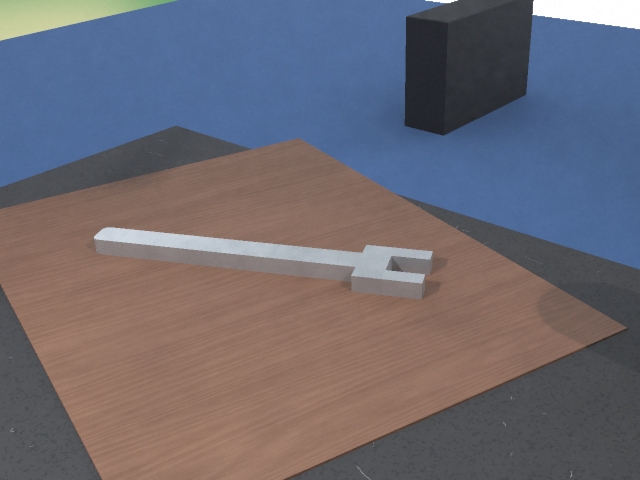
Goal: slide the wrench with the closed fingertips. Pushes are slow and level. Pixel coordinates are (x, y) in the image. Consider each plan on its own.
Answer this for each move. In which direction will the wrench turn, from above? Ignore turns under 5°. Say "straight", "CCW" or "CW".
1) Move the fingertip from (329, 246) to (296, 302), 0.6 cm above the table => CW
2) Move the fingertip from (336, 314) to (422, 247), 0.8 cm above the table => CCW
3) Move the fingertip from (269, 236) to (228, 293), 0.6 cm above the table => CCW
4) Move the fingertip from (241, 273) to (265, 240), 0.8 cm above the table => CW
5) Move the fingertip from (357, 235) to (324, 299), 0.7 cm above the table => CW
